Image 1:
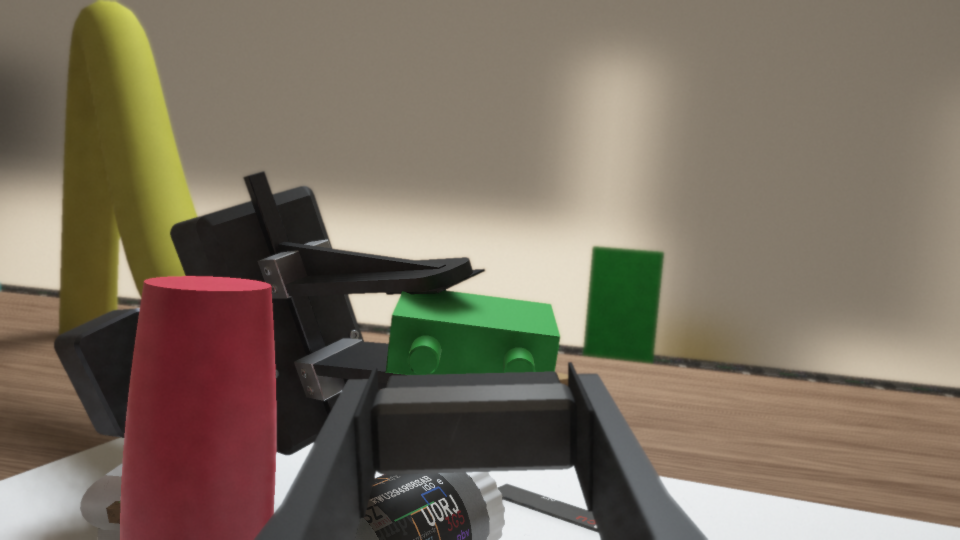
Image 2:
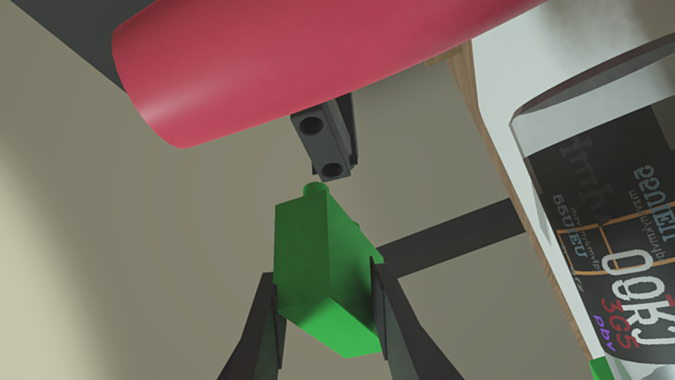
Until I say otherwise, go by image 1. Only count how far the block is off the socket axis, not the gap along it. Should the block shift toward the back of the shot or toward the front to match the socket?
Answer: Toward the front

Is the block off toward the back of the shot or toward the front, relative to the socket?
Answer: Toward the back

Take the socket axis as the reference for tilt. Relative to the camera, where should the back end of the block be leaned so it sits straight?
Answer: Away from the camera

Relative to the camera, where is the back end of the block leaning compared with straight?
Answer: Toward the camera

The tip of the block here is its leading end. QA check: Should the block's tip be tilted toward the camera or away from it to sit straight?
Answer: The tip should be tilted 2.3° toward the camera.

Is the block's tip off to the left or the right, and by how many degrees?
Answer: The left, 1.9°

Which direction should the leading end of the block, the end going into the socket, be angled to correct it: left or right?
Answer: right
